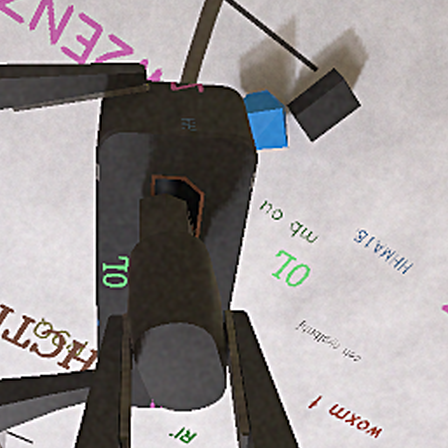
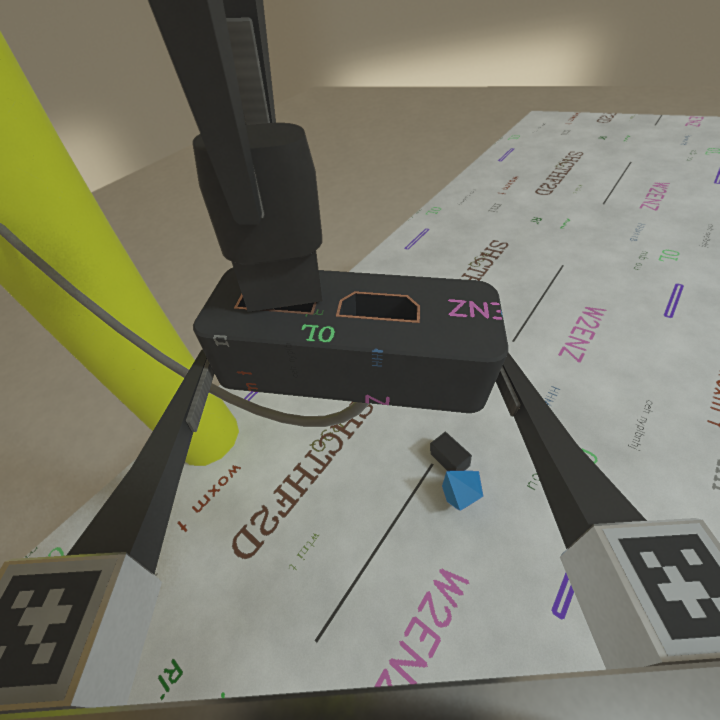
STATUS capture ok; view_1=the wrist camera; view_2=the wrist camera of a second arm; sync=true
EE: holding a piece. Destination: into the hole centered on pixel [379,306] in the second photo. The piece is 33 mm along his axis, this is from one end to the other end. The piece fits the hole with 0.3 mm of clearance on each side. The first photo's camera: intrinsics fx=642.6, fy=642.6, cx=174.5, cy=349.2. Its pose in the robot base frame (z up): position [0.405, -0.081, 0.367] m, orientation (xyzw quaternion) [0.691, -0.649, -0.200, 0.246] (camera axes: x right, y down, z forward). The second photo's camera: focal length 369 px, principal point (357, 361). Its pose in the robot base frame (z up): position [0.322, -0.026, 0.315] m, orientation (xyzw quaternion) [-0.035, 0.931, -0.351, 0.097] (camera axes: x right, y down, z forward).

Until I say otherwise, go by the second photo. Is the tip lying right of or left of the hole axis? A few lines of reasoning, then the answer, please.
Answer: Tip at (284, 297), hole at (379, 306)
Gap along the axis ≈ 0.7 mm
Pushed straight in, it lands at (285, 299)
Its miss has a component of 93.0 px left
Scale that way ≈ 4.45 px/mm
Offset = 93.0 / 4.45 = 20.9 mm
So: left

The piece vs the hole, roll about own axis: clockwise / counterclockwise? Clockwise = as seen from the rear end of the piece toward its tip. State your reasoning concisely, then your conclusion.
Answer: Across its tip, its midline runs from (248, 302) to (320, 292)
Matched to the hole, that would run from (249, 294) to (320, 299)
So it's rolled about 19° counterclockwise
So: counterclockwise

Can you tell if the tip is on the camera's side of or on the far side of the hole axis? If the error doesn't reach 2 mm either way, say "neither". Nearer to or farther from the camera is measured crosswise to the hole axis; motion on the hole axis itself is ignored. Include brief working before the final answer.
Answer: The second photo: tip at (284, 297), hole at (379, 306)
The first photo: tip at (173, 233), hole at (165, 322)
Let g be the gap along the axis, d the offset away from the second photo's camera, and s the offset to the right in the second photo
s ≈ -20.9 mm
In the second photo it looks 1.5 mm out along the axis: 0.76 g + 0.64 d + 0.11 s = 1.5
In the first photo it looks 1.9 mm across the axis (right is positive): 0.99 d + 0.14 s = 1.9
Solving: g = 0.9 mm, d = 4.9 mm
So: far side

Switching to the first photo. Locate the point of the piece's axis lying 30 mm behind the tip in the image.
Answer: (180, 356)

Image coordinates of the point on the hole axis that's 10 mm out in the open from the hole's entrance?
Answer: (166, 358)

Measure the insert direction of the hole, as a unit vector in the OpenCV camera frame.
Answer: [-0.03, -0.71, 0.71]

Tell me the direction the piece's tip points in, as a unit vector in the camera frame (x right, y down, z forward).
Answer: [-0.03, -0.70, 0.71]

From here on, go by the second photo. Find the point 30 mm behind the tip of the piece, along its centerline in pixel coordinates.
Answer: (253, 153)

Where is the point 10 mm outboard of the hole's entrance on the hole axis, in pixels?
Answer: (380, 267)

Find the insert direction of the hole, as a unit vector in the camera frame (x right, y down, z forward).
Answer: [0.02, 0.66, 0.75]

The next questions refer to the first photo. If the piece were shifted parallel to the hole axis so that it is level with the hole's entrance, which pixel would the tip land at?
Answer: (173, 231)

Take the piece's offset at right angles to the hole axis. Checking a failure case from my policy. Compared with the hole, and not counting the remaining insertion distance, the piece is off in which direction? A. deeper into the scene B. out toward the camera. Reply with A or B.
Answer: B

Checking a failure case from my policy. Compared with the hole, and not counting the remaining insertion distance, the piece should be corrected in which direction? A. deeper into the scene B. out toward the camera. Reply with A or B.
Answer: A
